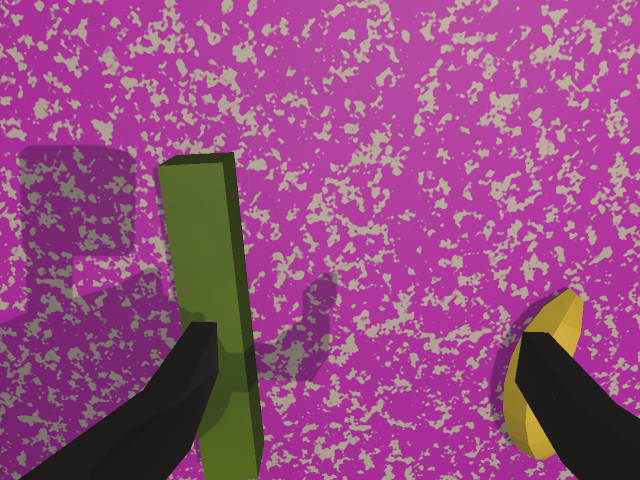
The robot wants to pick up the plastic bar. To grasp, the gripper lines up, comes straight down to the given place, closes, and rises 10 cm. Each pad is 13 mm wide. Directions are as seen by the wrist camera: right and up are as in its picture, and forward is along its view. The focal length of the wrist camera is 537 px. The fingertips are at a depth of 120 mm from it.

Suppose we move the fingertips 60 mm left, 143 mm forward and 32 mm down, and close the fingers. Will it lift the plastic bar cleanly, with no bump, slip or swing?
Yes

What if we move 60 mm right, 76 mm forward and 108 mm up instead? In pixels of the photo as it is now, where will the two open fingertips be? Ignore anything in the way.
(421, 10) and (606, 14)

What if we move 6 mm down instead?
(217, 373) and (518, 382)
